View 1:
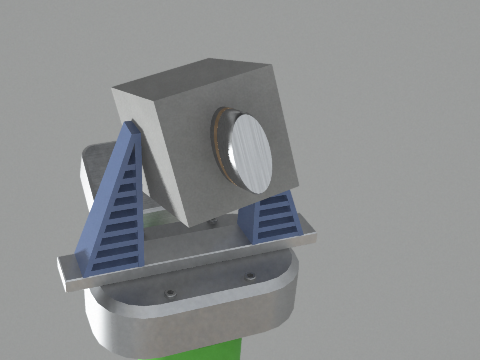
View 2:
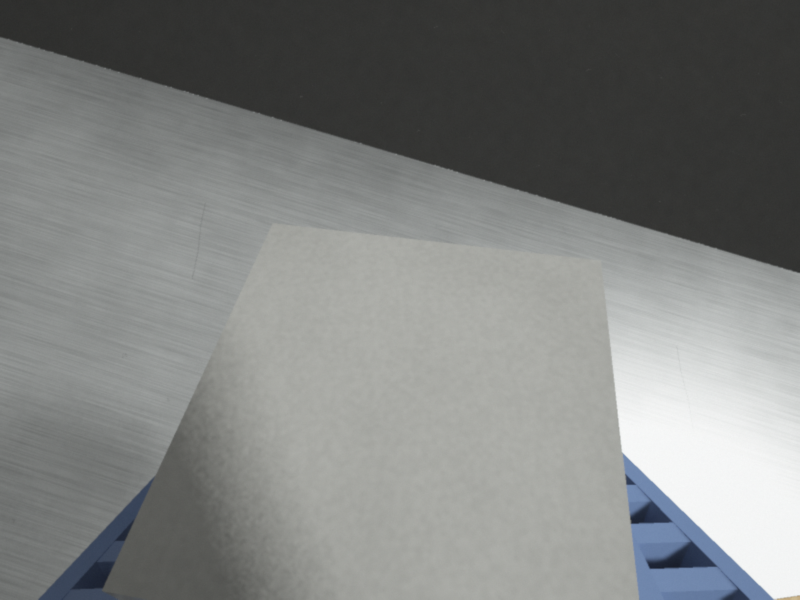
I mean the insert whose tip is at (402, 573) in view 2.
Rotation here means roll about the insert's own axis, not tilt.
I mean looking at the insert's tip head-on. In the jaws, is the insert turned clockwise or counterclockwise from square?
Counterclockwise

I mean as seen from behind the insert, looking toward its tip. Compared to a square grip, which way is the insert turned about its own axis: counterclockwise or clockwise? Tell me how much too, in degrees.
11° clockwise

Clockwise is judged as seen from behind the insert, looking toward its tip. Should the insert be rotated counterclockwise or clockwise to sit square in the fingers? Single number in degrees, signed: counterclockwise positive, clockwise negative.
+11

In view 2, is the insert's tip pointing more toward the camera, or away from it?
Away

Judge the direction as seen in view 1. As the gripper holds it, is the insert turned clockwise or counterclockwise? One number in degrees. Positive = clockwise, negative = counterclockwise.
-11
